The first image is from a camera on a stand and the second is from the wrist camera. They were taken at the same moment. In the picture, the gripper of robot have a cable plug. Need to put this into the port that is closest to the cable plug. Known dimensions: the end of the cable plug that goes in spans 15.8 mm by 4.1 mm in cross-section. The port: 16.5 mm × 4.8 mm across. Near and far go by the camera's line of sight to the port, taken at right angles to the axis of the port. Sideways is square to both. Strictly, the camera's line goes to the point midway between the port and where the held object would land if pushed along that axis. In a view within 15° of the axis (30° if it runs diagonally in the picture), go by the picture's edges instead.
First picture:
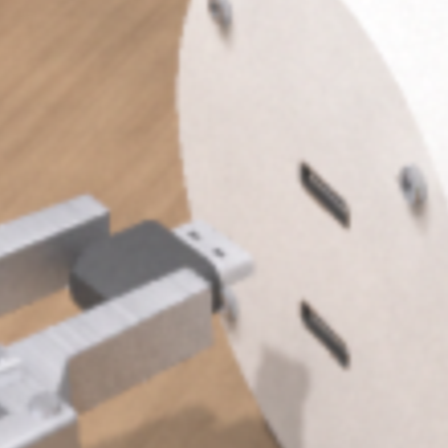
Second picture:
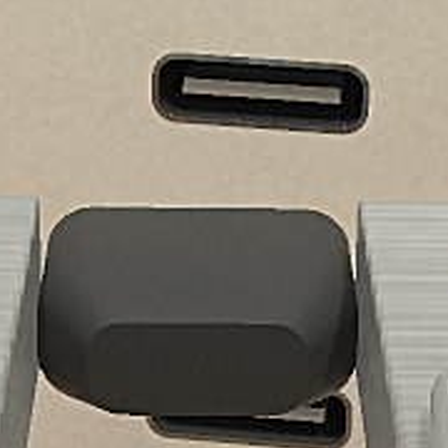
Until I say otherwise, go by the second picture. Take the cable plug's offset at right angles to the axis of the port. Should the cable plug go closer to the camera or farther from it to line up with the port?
Closer
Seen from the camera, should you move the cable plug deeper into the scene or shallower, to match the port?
Shallower
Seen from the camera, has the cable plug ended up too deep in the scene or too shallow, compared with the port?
Too deep
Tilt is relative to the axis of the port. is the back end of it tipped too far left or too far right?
right
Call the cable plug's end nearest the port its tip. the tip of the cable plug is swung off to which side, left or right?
left
